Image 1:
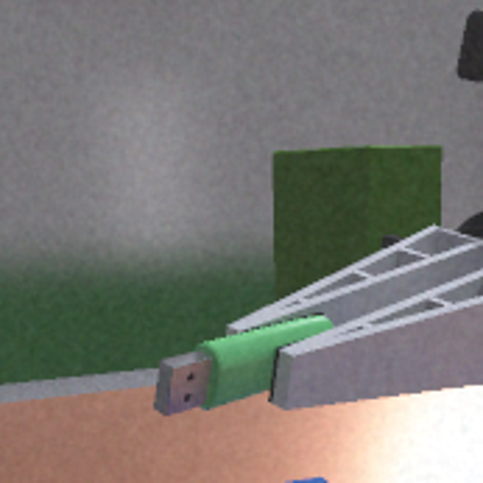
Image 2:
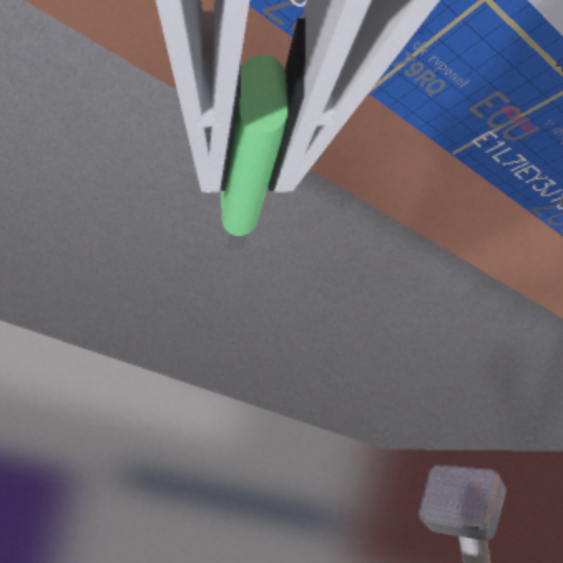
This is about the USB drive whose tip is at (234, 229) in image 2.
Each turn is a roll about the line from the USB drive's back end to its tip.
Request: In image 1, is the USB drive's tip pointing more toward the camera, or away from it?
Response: toward
